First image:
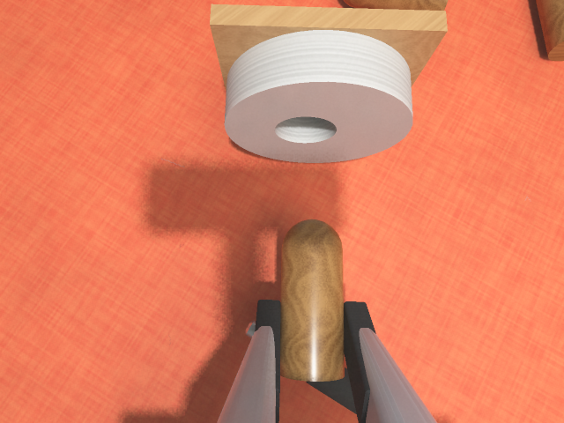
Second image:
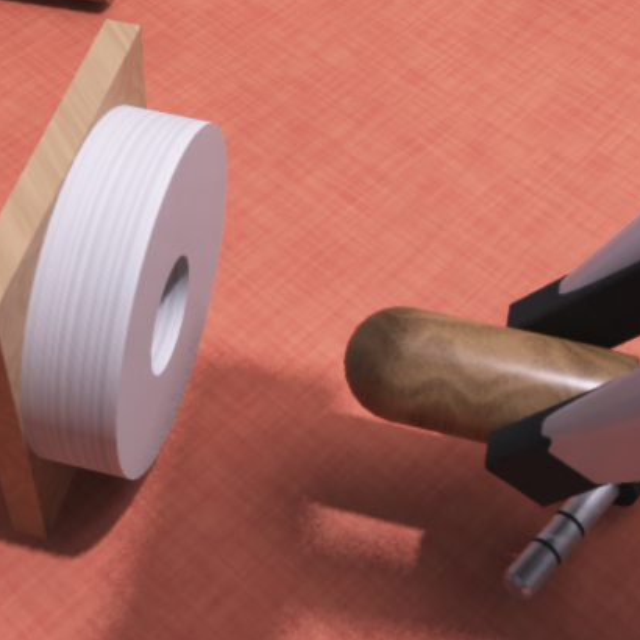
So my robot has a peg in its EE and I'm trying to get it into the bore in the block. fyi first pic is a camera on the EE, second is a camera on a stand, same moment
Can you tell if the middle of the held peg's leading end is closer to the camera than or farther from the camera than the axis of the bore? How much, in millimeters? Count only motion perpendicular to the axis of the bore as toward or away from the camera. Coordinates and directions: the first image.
farther, 3.3 mm
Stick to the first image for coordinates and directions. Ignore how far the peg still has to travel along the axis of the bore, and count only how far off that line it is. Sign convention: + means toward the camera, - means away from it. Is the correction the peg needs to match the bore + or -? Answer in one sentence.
The correction is +.
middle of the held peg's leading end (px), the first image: (312, 220)
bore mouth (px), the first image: (305, 130)
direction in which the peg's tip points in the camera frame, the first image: [0.02, -0.98, 0.22]
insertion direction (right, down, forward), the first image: [0.02, -0.98, 0.22]
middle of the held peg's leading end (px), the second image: (346, 351)
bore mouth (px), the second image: (170, 315)
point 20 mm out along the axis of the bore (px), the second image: (280, 339)
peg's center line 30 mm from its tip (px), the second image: (514, 389)
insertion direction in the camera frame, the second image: [-0.97, -0.20, 0.13]
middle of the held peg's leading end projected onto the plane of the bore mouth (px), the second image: (176, 313)
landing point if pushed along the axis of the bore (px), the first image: (312, 134)
